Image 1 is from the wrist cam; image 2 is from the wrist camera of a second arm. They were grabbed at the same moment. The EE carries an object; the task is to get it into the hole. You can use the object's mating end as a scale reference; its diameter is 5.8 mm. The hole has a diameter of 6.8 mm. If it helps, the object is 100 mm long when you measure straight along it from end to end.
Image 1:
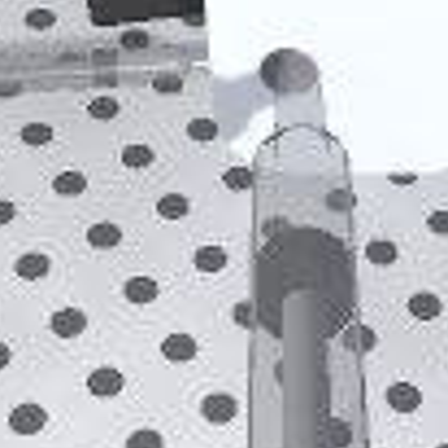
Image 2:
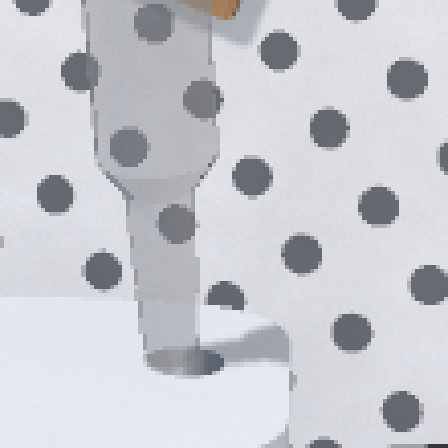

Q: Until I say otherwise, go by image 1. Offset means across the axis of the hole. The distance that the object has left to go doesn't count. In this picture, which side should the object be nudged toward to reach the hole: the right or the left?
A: It should be nudged toward the left.
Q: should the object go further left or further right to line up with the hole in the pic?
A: further left
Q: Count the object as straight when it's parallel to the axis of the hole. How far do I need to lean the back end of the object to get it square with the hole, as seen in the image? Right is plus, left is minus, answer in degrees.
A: -4°
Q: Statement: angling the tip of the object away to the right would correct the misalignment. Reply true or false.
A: true
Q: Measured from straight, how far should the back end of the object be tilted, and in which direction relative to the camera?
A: 9°, away from the camera
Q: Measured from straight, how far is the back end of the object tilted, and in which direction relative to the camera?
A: 9°, toward the camera
